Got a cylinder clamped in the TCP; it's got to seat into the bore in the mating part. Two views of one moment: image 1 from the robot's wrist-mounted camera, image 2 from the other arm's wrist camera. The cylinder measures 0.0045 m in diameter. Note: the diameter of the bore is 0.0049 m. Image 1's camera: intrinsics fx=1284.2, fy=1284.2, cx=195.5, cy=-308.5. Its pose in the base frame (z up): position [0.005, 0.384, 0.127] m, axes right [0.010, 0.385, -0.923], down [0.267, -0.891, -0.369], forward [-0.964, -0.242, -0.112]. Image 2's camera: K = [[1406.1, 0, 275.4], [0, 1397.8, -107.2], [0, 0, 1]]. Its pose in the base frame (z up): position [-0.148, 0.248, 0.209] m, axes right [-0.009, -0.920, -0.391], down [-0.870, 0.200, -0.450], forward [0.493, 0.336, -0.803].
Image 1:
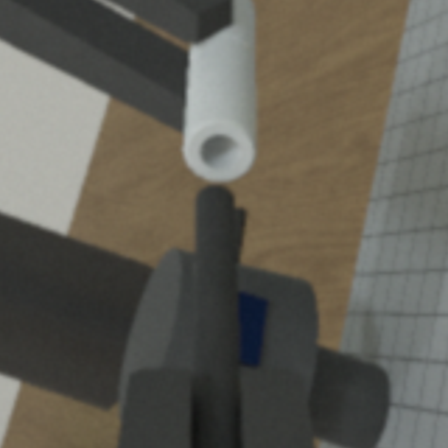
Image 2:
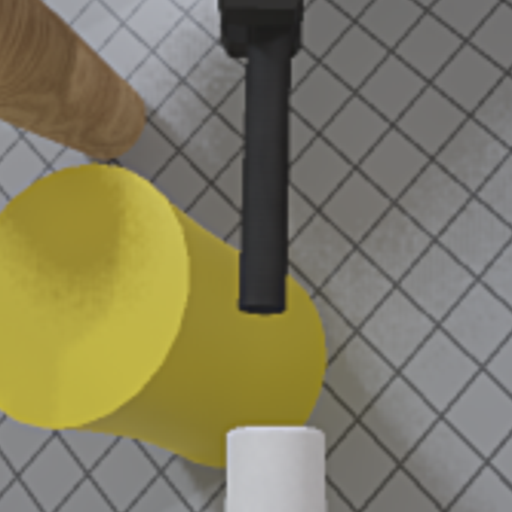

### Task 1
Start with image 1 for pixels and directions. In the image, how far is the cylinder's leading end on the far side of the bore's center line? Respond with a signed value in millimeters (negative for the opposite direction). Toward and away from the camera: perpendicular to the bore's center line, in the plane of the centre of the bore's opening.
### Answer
-1
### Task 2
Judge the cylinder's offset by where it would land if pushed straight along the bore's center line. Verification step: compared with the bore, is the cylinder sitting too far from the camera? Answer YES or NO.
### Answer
NO
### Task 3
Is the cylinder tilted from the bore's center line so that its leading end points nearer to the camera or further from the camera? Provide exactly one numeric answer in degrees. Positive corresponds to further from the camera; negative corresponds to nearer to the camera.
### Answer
-1
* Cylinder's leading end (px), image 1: (215, 201)
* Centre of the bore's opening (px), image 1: (220, 152)
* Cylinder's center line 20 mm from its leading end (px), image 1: (215, 341)
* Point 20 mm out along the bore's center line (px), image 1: (216, 271)
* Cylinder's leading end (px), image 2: (262, 309)
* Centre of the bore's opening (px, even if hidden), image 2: (275, 430)
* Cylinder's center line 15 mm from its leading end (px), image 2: (266, 152)
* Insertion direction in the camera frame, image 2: [0.00, 0.89, -0.45]
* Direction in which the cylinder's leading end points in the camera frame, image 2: [-0.02, 0.88, -0.47]
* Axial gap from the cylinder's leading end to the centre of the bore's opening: 10 mm
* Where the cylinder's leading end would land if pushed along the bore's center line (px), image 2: (261, 430)
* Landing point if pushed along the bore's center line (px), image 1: (217, 143)
